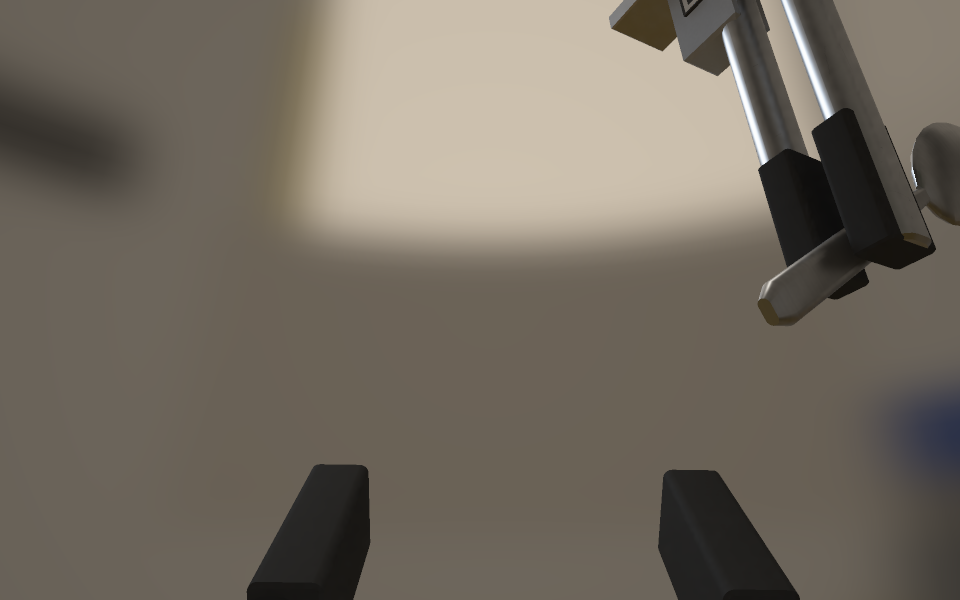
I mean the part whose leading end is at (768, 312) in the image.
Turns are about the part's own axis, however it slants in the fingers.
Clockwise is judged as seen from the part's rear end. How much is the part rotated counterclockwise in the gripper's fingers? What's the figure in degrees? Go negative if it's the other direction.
+7
